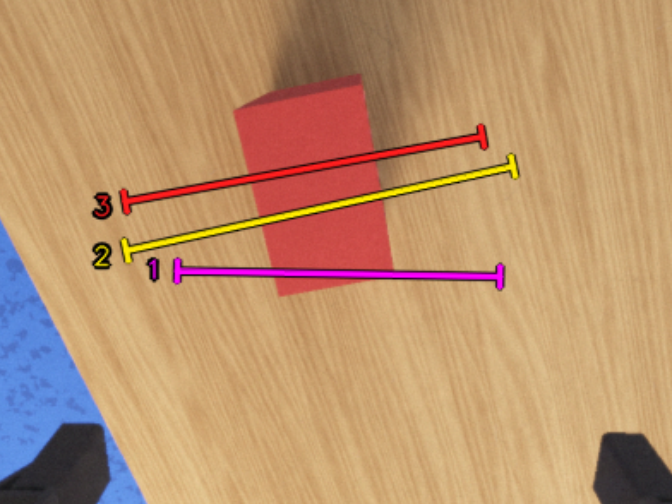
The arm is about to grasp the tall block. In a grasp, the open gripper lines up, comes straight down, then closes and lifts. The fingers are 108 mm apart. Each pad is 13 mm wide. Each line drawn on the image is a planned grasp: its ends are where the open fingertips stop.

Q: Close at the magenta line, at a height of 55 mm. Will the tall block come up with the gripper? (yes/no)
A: no
